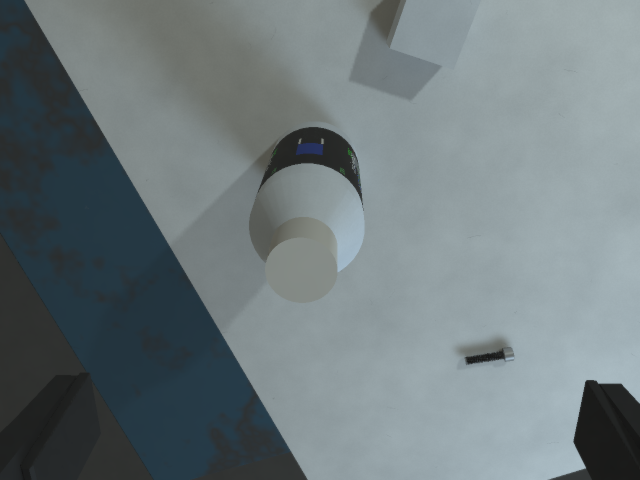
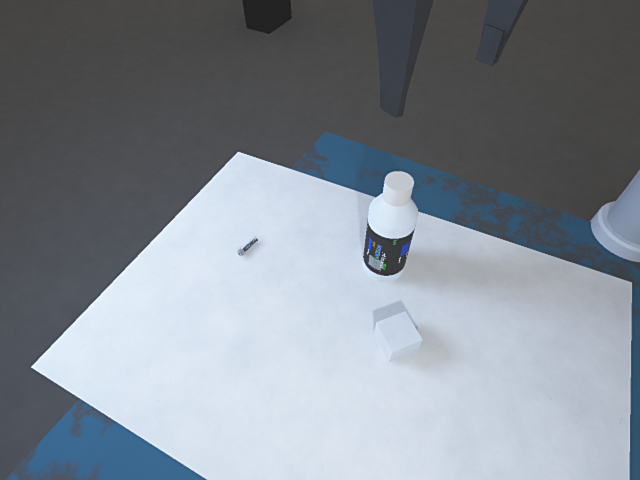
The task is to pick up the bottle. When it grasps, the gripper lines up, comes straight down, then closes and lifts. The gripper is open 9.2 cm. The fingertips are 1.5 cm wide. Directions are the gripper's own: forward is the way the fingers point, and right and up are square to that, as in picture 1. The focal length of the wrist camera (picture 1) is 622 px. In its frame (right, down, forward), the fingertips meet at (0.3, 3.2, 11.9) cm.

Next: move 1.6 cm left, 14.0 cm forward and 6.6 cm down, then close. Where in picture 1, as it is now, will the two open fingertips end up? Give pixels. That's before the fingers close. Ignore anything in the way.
(196, 321) and (404, 324)

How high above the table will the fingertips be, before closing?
12.2 cm

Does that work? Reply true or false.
false
